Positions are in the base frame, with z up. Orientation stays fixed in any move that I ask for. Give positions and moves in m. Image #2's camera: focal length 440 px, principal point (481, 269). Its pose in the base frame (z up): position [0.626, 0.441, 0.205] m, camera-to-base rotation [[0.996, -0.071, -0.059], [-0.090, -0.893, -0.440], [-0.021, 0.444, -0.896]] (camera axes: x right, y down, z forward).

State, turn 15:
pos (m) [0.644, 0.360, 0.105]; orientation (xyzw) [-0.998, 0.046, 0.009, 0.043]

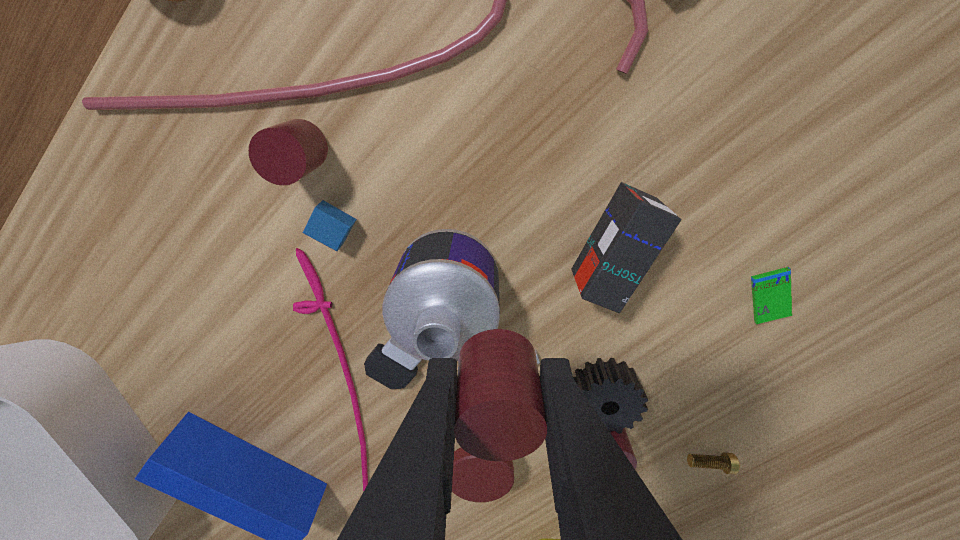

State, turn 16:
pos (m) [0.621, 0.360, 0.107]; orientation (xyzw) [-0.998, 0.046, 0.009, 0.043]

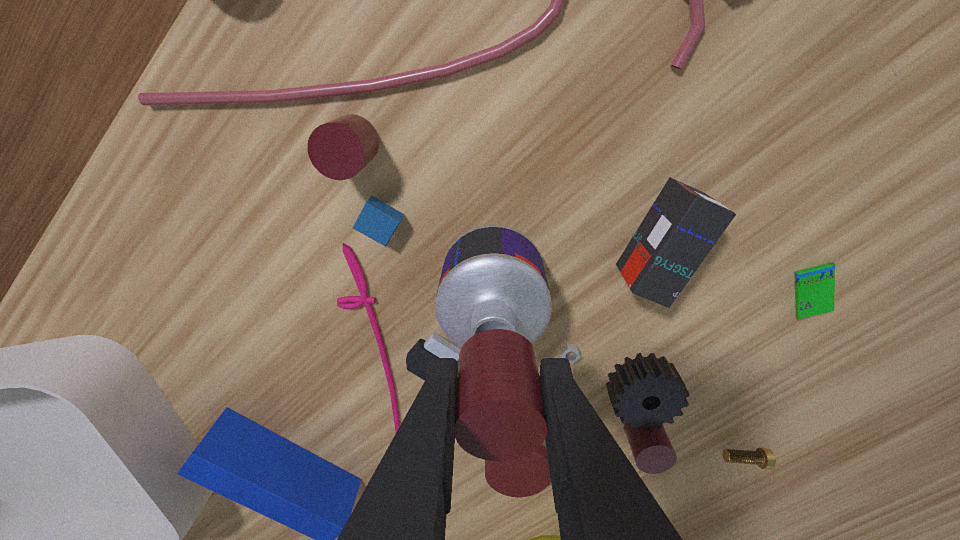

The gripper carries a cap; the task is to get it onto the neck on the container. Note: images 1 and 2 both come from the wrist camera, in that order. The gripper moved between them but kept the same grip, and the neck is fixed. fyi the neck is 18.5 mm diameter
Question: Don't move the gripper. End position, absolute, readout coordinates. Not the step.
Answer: [0.621, 0.360, 0.107]

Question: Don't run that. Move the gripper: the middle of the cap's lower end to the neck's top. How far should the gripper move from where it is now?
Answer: [-0.003, -0.020, -0.040]
